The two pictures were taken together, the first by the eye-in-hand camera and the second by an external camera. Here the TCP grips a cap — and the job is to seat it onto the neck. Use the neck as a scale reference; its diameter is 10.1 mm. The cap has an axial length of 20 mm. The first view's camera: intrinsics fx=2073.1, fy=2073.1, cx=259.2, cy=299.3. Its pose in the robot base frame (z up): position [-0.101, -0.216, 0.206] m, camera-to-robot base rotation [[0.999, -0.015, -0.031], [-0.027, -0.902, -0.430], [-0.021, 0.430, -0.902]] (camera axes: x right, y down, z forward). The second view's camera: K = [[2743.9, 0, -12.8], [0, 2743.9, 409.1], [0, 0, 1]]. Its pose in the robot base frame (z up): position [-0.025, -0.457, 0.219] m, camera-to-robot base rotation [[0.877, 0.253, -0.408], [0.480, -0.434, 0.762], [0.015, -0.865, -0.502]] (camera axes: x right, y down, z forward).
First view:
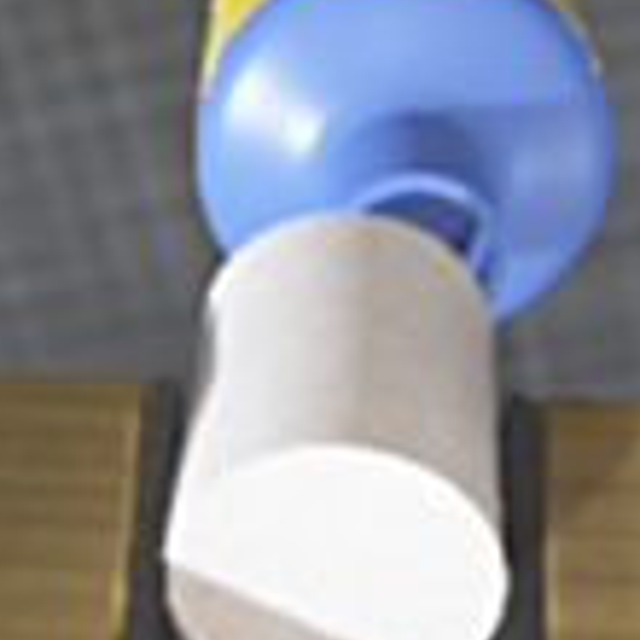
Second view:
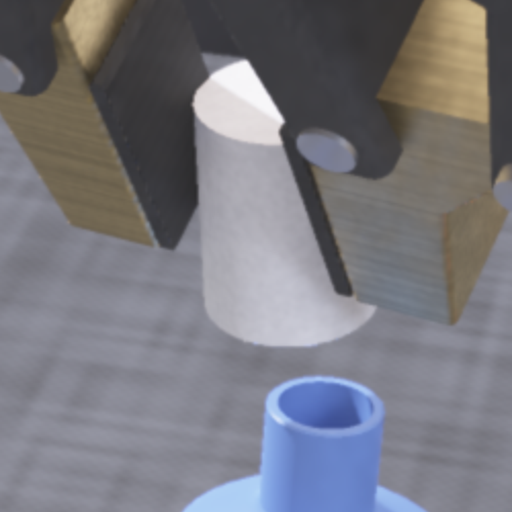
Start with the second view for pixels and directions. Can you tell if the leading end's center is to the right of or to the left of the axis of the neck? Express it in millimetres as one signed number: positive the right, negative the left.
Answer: -4
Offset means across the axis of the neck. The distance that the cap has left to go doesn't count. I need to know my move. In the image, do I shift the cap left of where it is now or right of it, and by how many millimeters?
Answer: Right of it, 4 mm
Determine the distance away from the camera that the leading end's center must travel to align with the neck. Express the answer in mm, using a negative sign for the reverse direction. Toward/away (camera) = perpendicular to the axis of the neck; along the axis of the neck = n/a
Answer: -1
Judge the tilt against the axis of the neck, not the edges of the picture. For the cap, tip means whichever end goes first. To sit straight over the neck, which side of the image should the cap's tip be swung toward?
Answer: Left
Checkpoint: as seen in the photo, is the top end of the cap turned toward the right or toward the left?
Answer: left
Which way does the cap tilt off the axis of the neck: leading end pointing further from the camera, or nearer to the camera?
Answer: Further
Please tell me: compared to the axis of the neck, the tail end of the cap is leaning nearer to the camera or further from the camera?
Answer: Nearer
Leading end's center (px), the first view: [347, 332]
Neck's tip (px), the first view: [415, 259]
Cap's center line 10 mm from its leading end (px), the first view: [340, 450]
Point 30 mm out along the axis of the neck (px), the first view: [448, 554]
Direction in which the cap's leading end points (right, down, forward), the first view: [0.07, -0.54, 0.84]
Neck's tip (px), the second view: [325, 405]
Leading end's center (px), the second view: [291, 300]
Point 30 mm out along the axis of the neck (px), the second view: [354, 82]
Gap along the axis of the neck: 9 mm
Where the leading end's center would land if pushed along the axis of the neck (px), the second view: [283, 393]
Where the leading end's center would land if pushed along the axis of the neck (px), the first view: [344, 259]
